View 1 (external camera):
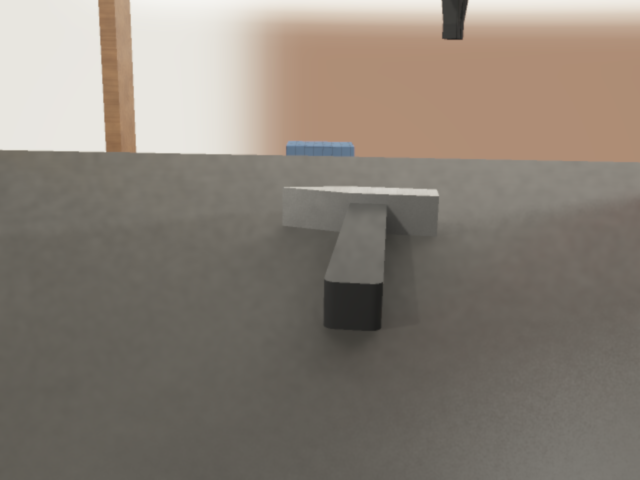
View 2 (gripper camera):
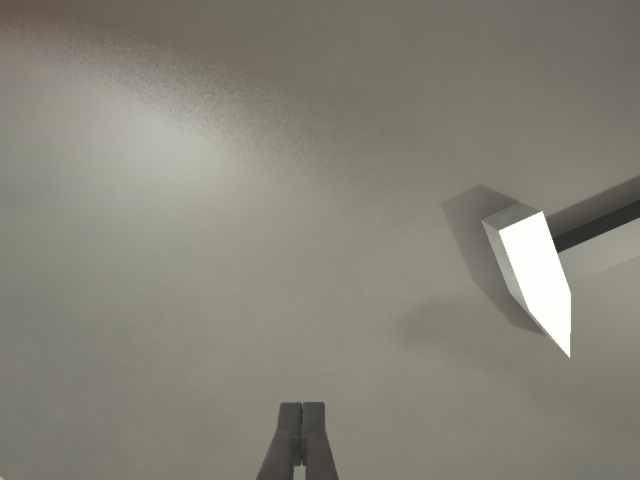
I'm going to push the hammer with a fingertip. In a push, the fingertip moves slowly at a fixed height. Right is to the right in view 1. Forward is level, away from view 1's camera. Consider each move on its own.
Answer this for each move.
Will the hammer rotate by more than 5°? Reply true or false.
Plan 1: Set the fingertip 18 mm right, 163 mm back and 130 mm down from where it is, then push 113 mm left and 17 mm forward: false
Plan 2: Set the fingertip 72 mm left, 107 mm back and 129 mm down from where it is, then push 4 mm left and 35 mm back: false
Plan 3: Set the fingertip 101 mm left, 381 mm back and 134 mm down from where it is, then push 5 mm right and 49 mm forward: false
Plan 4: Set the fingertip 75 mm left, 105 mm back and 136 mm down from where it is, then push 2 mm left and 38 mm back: false
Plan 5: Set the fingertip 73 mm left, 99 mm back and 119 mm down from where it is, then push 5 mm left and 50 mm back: false
